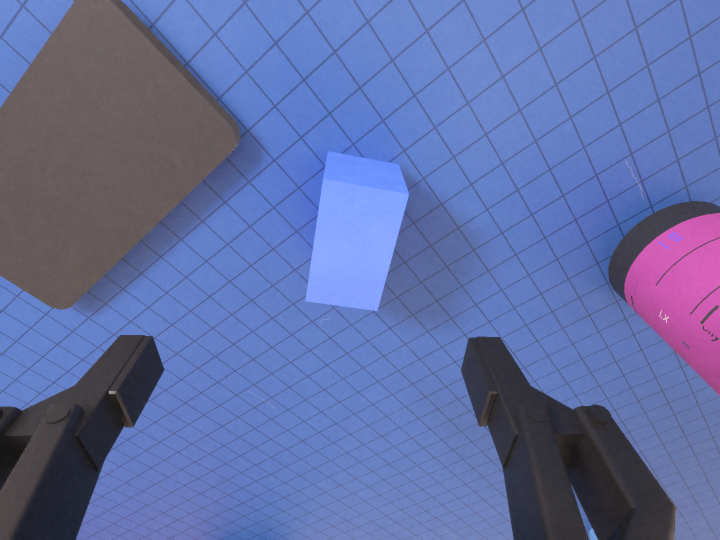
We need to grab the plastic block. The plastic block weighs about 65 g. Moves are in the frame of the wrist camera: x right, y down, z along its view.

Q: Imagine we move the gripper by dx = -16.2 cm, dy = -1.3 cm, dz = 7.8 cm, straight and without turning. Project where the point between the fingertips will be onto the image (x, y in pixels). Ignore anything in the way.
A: (13, 294)

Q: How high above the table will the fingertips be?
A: 1.5 cm

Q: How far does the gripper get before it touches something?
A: All the way
